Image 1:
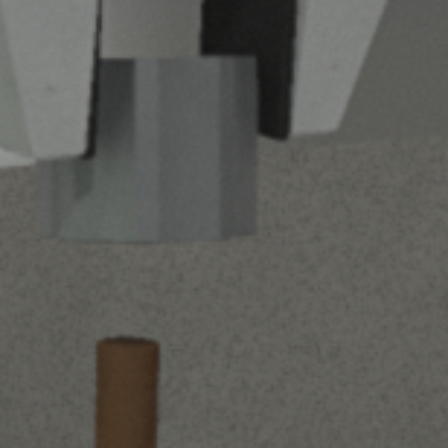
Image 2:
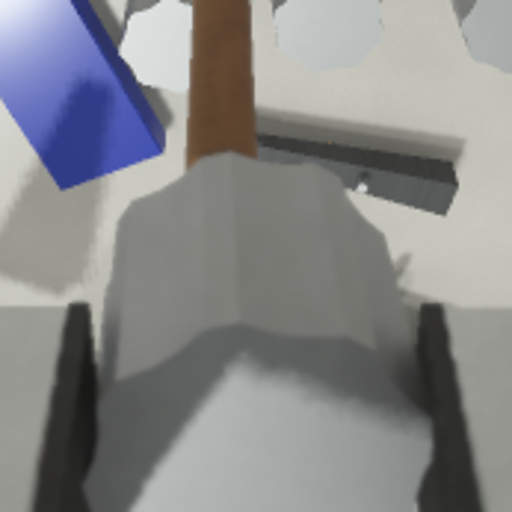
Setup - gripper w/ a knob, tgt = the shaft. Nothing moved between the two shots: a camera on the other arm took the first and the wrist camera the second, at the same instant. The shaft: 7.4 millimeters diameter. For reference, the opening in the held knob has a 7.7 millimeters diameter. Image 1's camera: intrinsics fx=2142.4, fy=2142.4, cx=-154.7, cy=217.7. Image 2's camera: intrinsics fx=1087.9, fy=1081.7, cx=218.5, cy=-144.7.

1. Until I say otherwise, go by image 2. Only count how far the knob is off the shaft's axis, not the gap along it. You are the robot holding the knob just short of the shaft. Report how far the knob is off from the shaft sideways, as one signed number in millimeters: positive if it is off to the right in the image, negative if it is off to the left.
+2.3 mm
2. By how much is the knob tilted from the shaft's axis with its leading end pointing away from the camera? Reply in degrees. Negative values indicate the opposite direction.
6
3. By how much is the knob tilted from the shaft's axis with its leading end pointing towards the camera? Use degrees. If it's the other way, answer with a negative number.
-6
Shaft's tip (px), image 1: (128, 343)
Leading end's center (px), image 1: (146, 235)
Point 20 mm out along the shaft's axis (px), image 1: (132, 174)
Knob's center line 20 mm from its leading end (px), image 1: (145, 62)
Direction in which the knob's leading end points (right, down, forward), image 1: [0.02, 1.00, 0.07]
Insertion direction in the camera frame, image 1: [0.00, 0.99, 0.17]
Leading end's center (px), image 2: (246, 271)
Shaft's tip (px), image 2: (221, 178)
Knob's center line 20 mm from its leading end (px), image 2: (259, 460)
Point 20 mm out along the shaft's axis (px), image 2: (220, 341)
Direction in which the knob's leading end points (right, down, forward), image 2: [-0.02, -0.31, 0.95]
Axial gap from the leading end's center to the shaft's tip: 12.6 mm
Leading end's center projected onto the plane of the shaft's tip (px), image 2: (244, 176)
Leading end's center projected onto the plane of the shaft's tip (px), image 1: (143, 341)
